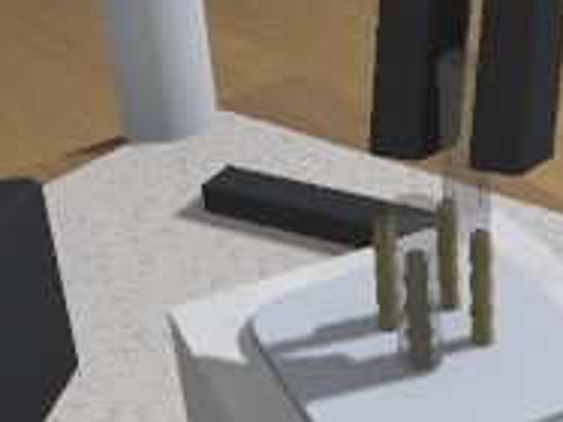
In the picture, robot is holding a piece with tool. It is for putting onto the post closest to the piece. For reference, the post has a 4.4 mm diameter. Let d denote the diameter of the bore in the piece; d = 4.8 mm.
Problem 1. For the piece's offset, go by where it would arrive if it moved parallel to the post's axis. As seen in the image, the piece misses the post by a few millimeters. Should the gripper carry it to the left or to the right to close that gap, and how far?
To the right, 2.4 mm
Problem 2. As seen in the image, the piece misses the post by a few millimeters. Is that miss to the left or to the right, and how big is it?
To the left, 2.4 mm
